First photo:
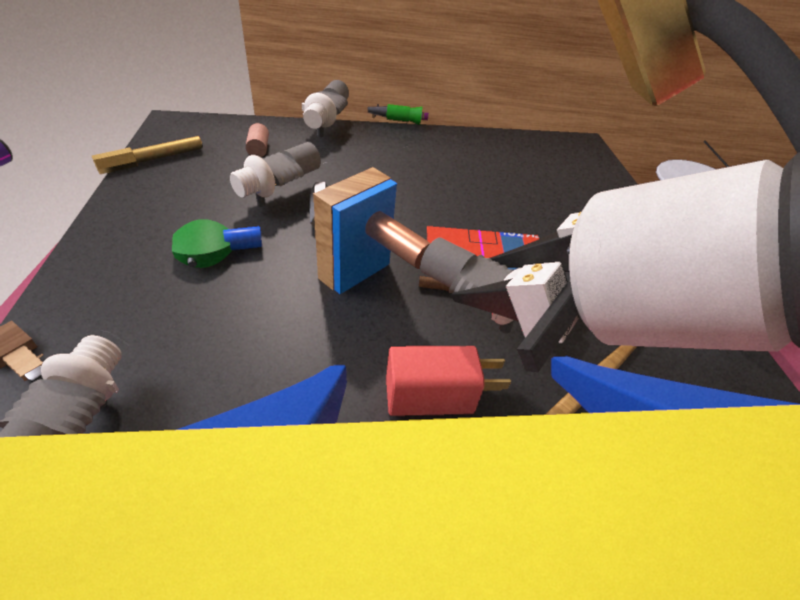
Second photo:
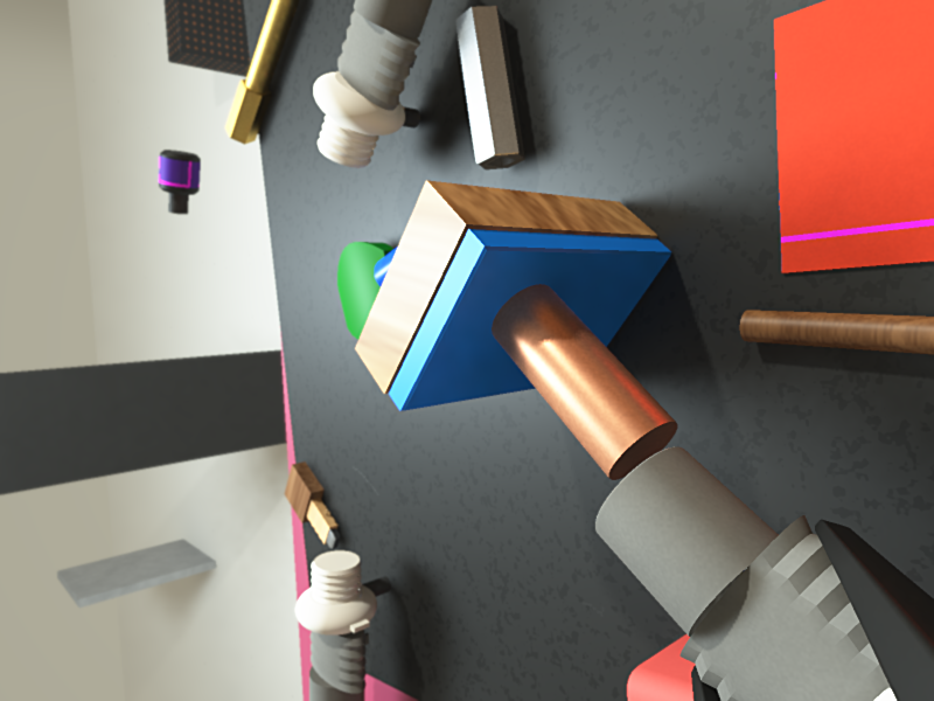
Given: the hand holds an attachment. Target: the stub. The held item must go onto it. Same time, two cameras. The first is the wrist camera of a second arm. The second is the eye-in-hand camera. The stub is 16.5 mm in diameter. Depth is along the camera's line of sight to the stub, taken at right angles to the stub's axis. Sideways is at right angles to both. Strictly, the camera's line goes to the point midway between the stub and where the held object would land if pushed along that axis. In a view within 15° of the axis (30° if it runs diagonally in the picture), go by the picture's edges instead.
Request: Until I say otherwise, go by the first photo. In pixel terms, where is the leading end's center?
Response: (431, 255)
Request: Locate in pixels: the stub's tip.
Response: (424, 256)
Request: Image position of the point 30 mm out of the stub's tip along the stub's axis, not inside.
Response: (465, 284)
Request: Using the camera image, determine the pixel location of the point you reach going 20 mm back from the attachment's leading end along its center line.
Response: (462, 271)
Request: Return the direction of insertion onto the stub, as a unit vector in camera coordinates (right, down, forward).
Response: [-0.72, -0.54, 0.44]
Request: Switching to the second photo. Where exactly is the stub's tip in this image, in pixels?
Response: (643, 451)
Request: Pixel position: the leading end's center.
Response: (640, 491)
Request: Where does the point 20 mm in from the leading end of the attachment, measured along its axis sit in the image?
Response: (726, 578)
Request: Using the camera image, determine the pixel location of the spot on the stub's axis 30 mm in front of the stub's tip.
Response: (762, 587)
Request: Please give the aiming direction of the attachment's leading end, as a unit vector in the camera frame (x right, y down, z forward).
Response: [-0.55, -0.59, 0.60]
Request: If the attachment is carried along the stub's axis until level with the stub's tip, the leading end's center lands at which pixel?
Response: (618, 464)
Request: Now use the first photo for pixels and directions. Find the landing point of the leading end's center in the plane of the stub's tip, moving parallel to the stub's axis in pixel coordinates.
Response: (423, 249)
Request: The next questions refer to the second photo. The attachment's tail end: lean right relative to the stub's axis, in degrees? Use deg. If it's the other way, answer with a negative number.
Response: 5
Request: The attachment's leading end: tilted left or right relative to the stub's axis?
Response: Left
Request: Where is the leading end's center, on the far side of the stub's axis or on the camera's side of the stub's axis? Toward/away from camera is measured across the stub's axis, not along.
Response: Camera's side
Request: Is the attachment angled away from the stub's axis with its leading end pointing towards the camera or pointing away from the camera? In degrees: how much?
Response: 5 degrees away
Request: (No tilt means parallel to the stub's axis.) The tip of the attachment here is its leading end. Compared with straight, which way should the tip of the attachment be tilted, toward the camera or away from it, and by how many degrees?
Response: Toward the camera, 5°
